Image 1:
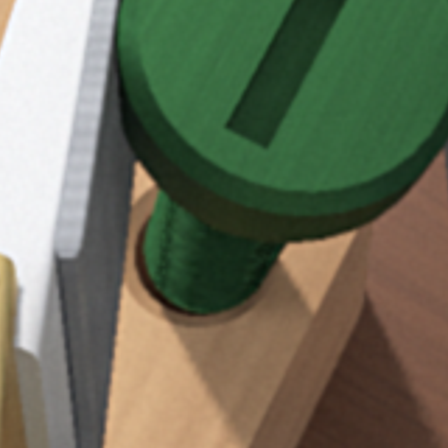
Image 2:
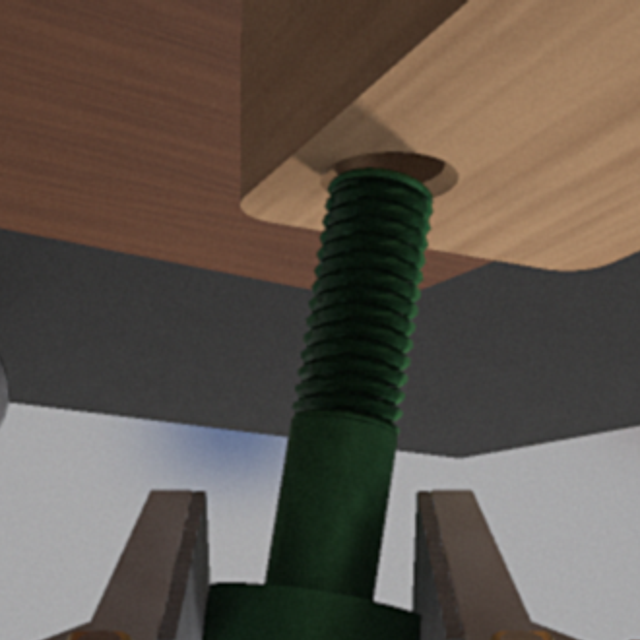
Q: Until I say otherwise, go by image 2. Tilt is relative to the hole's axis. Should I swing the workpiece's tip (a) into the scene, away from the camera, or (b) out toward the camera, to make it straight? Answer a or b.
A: b
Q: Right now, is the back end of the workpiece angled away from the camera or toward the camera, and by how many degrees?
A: Toward the camera, 5 degrees
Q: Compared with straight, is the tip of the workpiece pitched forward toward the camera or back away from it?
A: The tip is pitched back away from the camera.
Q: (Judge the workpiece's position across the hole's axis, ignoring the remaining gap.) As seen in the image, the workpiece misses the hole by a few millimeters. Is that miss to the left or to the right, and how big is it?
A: To the left, 1.1 mm
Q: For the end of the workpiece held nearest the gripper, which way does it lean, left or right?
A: left
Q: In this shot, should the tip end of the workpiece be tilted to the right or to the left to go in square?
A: It should be tilted to the left.
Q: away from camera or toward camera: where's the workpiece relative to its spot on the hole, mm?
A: toward camera, 1.5 mm
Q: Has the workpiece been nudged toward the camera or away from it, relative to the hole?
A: Toward it
